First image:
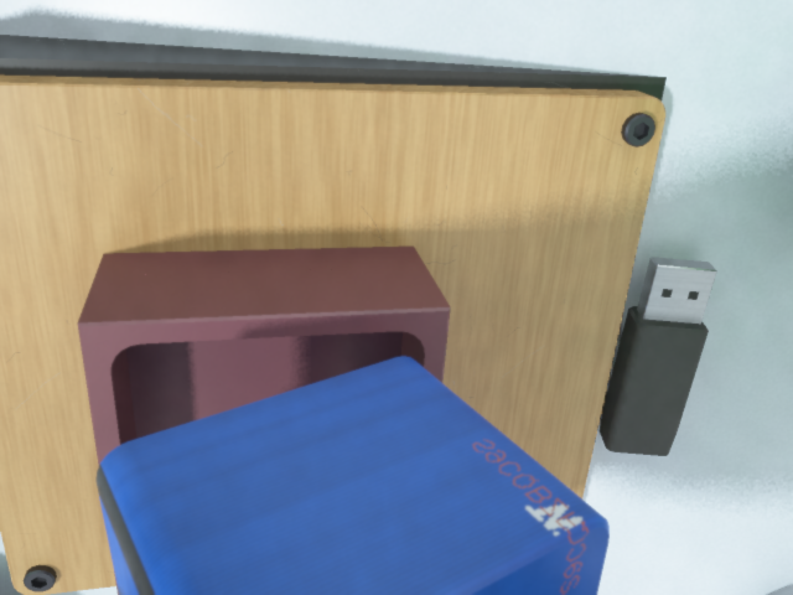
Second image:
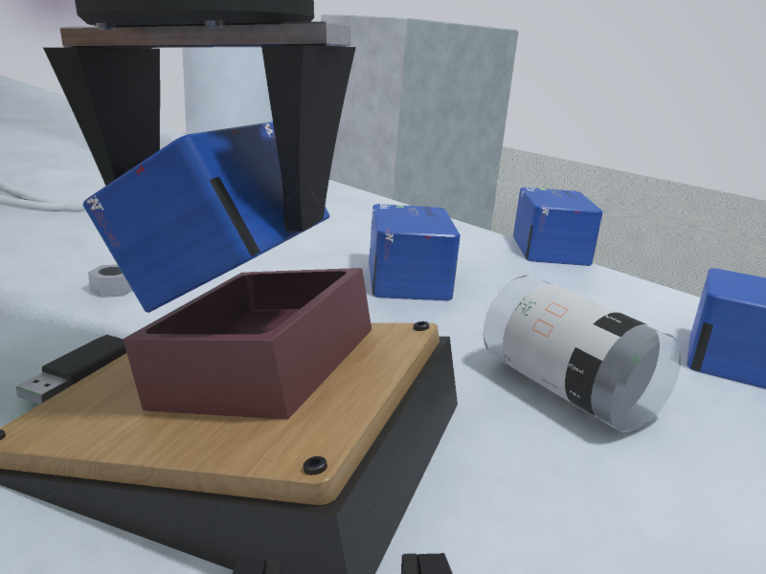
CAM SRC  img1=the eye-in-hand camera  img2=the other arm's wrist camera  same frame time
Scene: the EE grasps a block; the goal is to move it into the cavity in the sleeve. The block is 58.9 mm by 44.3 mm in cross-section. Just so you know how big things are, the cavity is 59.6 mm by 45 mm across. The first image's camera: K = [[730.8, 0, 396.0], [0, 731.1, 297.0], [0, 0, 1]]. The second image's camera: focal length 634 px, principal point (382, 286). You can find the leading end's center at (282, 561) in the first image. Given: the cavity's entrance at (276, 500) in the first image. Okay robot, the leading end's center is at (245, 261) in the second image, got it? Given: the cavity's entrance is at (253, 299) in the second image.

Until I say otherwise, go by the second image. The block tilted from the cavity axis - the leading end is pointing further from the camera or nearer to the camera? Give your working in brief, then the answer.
If it were straight, the block would be seen about 77° from end-on
It's seen about 90° from end-on
Its back end leans 90 - 77 = 13° further from the camera, so its leading end points nearer to the camera
=> nearer
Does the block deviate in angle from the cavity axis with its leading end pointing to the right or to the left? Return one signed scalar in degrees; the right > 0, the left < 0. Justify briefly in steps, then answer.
Leading end at (245, 261)
30 mm back along its center line: (200, 179)
If it were straight, that would be at (226, 170)
The difference has a component of 28.3 px to the left
At about 3.24 px/mm, that's 28.3 / 3.24 = 8.7 mm
Its back end leans asin(8.7 / 30) = 17° that way, so its leading end points to the right
=> 17
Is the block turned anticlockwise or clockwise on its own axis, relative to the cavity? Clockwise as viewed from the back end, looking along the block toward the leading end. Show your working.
Across its leading end, its midline runs from (199, 286) to (296, 235)
Matched to the cavity, that would run from (200, 285) to (295, 236)
So it's rolled about 2° anticlockwise
=> anticlockwise
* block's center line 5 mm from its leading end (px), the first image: (297, 585)
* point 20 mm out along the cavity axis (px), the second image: (241, 241)
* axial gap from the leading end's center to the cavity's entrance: 13.1 mm
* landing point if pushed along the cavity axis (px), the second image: (253, 299)
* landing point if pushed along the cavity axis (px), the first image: (276, 500)
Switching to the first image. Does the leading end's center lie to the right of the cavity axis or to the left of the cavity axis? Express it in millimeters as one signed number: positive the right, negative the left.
0.0
